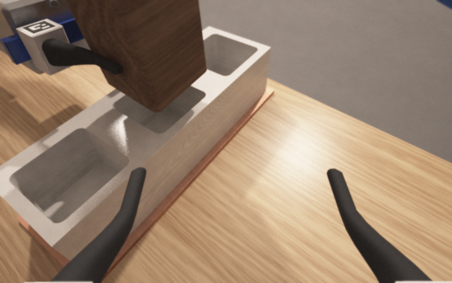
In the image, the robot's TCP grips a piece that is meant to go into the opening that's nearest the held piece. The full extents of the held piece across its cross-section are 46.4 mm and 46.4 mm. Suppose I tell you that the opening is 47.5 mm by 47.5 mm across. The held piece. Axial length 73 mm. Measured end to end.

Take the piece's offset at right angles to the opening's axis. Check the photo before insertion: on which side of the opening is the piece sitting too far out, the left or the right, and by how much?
The right, 2.5 mm
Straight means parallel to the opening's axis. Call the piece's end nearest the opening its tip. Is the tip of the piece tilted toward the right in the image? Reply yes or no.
yes
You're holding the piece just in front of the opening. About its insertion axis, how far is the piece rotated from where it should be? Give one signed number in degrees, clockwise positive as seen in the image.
+2°
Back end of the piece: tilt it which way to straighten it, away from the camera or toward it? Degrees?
Away from the camera, 5°
